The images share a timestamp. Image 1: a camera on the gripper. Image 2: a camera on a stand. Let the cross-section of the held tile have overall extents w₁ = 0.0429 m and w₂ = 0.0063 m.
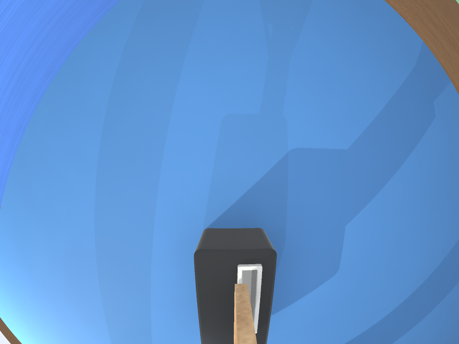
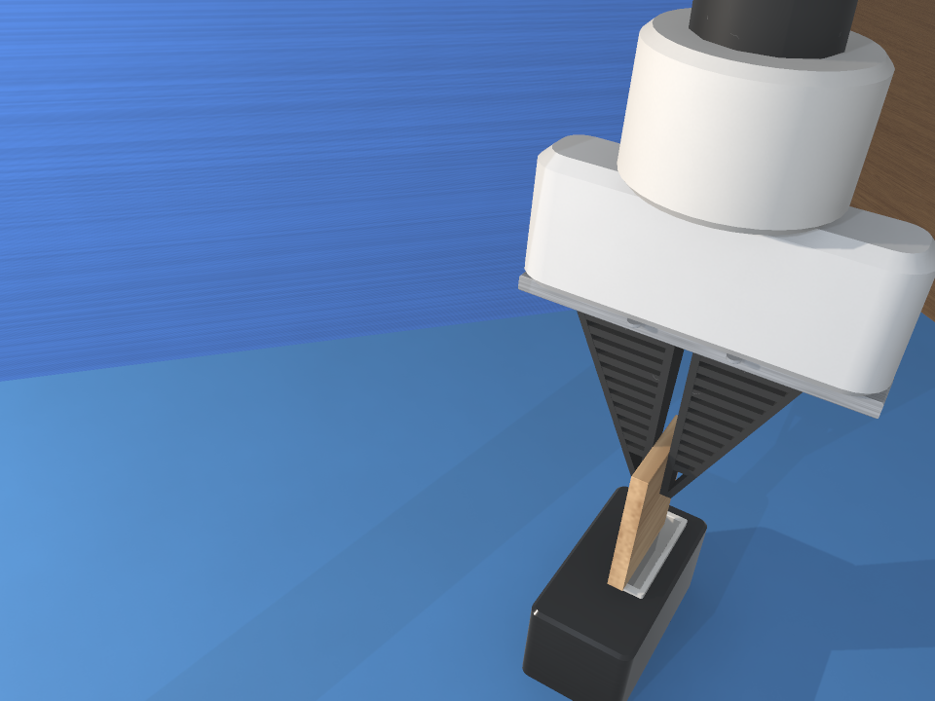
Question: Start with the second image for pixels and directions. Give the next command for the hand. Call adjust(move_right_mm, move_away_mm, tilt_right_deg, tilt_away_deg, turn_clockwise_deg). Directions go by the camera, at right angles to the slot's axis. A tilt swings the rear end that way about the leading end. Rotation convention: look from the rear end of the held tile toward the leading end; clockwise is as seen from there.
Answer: adjust(5.6, 5.4, 0, 0, 0)
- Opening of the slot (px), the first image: [248, 304]
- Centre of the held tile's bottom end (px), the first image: [240, 314]
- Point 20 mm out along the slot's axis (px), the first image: [252, 330]
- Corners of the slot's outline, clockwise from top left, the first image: [242, 270], [257, 270], [253, 331], [240, 331]
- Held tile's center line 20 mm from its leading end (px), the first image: [242, 340]
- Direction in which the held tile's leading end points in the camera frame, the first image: [0.00, -0.01, 1.00]
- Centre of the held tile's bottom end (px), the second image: [636, 552]
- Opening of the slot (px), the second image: [652, 549]
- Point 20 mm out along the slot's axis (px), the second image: [662, 513]
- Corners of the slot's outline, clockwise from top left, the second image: [664, 513], [680, 521], [639, 588], [622, 580]
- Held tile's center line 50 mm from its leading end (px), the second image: [660, 456]
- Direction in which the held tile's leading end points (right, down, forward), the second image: [-0.07, 0.83, 0.56]
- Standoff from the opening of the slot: 1 mm
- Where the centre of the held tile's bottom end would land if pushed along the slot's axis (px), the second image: [636, 554]
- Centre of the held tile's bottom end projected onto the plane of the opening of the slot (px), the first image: [240, 313]
